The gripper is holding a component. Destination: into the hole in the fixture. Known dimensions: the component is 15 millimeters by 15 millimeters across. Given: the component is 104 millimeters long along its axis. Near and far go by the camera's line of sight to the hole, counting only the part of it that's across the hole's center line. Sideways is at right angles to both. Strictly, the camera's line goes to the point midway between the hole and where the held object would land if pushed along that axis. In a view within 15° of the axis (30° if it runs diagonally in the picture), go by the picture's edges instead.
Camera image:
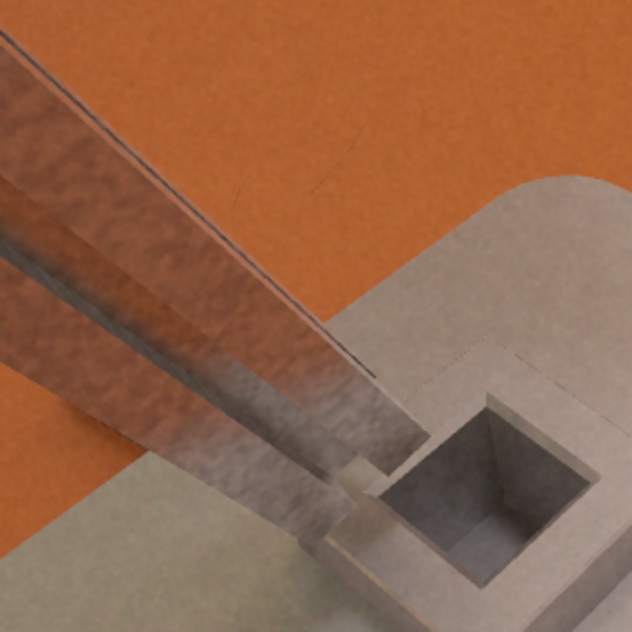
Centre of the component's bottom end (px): (330, 441)
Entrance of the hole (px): (483, 484)
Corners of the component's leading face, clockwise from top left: (231, 447), (345, 343), (431, 436), (313, 547)
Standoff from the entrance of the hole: 8.7 mm
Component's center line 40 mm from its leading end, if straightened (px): (217, 124)
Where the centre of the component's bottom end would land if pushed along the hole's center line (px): (347, 491)
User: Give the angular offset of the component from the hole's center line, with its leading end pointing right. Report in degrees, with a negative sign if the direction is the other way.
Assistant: 17
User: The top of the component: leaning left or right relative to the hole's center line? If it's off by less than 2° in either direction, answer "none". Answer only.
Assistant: Left
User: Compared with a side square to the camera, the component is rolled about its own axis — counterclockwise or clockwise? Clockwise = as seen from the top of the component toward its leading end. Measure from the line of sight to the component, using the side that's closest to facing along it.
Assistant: Clockwise
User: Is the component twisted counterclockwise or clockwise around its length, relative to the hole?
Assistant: Clockwise
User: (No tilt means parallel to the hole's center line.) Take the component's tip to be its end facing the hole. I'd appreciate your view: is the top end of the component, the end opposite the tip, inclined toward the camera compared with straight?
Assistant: Yes
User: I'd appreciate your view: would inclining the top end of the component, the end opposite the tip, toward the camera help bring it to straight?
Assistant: No
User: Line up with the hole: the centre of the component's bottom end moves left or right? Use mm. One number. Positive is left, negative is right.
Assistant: -13.3
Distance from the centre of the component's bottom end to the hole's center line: 13.9 mm
